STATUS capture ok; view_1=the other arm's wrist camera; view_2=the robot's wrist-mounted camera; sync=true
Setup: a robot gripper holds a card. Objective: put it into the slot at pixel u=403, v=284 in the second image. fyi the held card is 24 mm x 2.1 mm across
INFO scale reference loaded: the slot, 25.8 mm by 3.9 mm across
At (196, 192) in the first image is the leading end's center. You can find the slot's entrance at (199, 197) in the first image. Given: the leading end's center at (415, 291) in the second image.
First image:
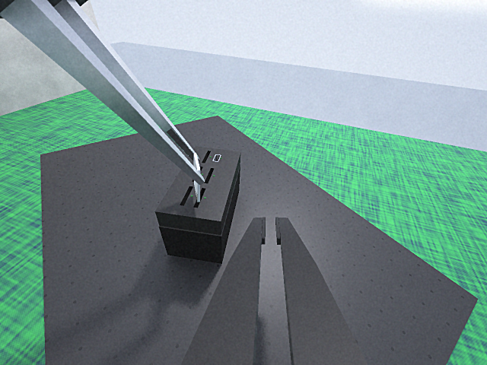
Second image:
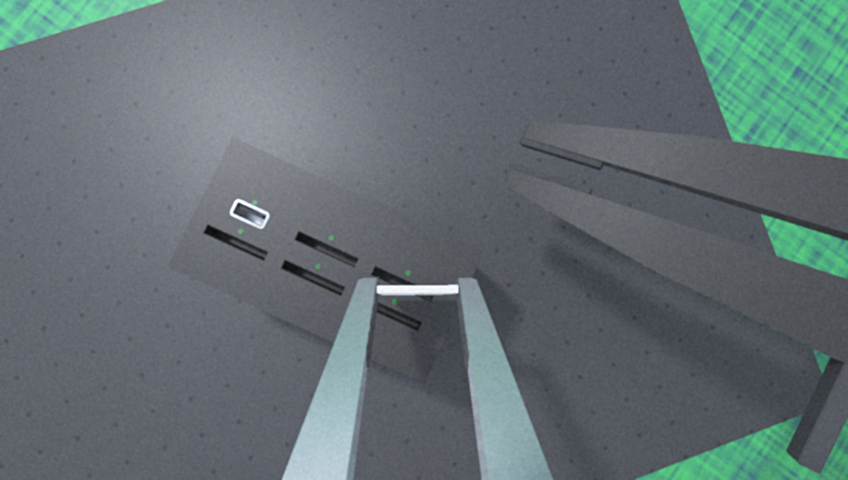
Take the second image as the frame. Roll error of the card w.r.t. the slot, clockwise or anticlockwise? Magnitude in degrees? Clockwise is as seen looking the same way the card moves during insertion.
anticlockwise, 25°
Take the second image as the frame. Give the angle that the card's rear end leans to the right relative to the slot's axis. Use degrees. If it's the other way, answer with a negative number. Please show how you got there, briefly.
Leading end at (415, 291)
30 mm back along its center line: (417, 289)
If it were straight, that would be at (418, 297)
The difference has a component of 0.8 px to the left
At about 3.31 px/mm, that's 0.8 / 3.31 = 0.2 mm
Its rear end leans asin(0.2 / 30) = 0° that way
So: 0
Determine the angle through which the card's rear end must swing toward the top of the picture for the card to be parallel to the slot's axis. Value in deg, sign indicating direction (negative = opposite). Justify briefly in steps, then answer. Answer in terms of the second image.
Leading end at (415, 291)
30 mm back along its center line: (417, 289)
If it were straight, that would be at (418, 297)
The difference has a component of 8.2 px toward the top of the picture
At about 3.33 px/mm, that's 8.2 / 3.33 = 2.5 mm
Its rear end leans asin(2.5 / 30) = 5° that way, so its leading end points toward the bottom of the picture
So: -5
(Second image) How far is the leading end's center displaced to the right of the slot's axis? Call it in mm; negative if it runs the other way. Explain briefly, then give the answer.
Leading end at (415, 291), slot at (403, 284)
Gap along the axis ≈ 10.4 mm
Pushed straight in, it lands at (414, 290)
Its miss has a component of 11.2 px to the right
Scale that way ≈ 2.57 px/mm
Offset = 11.2 / 2.57 = 4.4 mm
So: +4.4
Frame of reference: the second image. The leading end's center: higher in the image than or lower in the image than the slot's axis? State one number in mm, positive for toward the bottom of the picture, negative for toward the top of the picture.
+2.4
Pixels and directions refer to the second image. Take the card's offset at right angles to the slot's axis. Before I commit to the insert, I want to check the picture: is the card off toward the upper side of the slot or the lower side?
It's off toward the lower side in the picture.
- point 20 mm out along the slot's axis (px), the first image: (198, 180)
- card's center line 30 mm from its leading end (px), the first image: (196, 163)
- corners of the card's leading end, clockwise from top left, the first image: (194, 183), (196, 183), (200, 202), (197, 202)
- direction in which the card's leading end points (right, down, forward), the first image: [-0.13, 0.78, 0.61]
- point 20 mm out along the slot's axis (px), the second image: (403, 286)
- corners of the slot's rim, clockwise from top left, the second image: (375, 265), (435, 293), (431, 302), (370, 274)
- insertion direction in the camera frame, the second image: [-0.04, 0.06, 1.00]
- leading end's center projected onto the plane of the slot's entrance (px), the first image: (197, 201)
